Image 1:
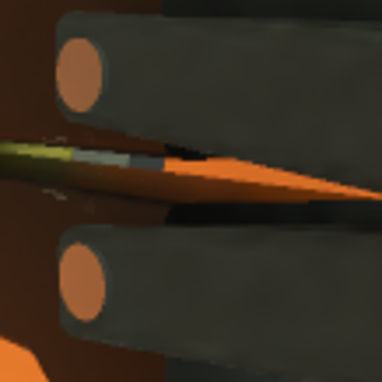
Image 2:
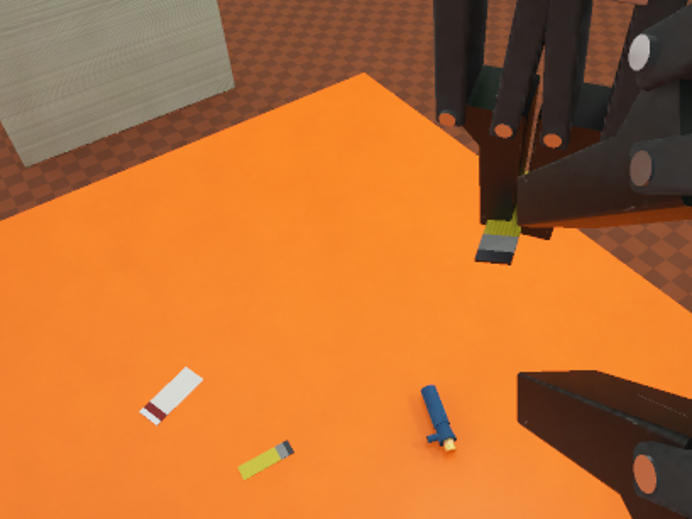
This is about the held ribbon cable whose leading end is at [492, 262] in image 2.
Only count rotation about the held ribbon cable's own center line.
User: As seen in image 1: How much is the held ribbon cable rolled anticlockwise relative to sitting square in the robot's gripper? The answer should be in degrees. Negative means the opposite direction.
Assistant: -14
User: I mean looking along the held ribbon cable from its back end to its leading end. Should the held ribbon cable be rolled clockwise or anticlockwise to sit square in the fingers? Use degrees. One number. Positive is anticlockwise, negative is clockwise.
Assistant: 14
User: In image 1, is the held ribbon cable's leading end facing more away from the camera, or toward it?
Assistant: away
